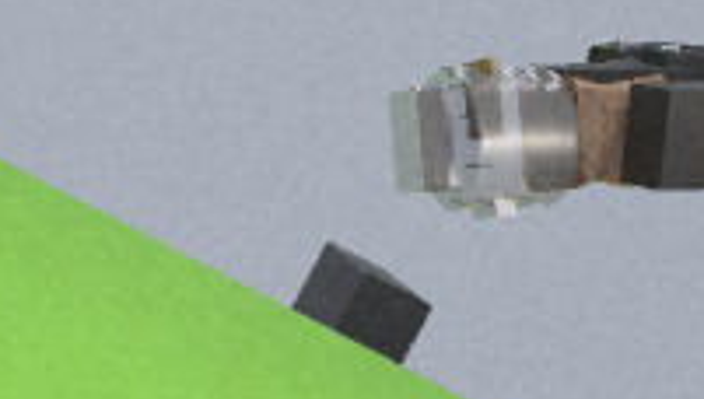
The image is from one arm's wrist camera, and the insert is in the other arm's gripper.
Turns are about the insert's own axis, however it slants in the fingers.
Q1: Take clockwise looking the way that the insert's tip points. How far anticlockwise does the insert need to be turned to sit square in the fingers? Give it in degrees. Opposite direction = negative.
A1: 15
